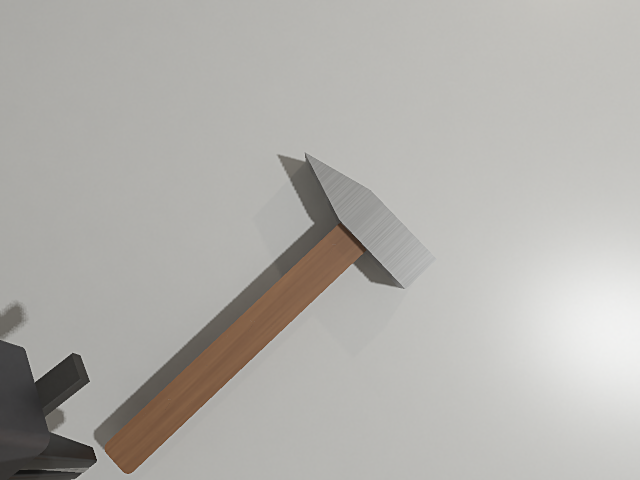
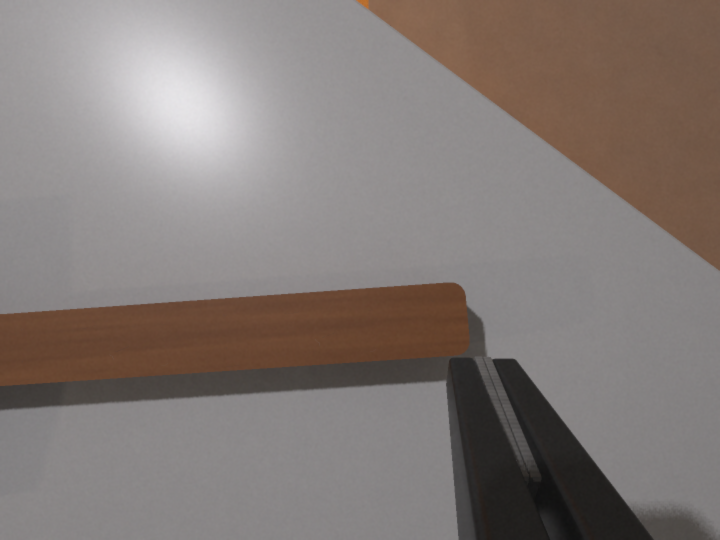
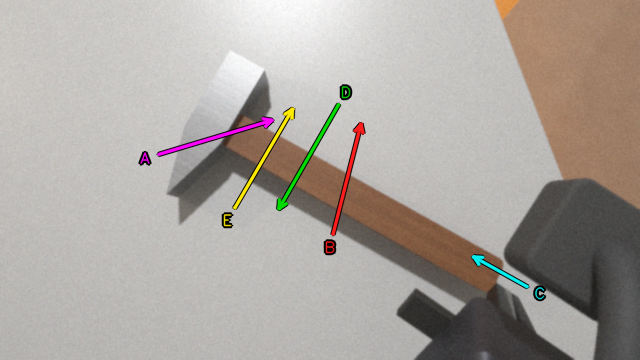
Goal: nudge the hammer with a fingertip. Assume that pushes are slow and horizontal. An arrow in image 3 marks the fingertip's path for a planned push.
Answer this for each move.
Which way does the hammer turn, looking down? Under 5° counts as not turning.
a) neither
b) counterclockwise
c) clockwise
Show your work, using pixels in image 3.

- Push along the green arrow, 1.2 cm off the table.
Center of mass: (235, 127)
Path: (338, 104) to (279, 208)
Looking along the push, its line passes 5.7 cm left of the center of mass.
Pushing on the left turns it clockwise.
Answer: c
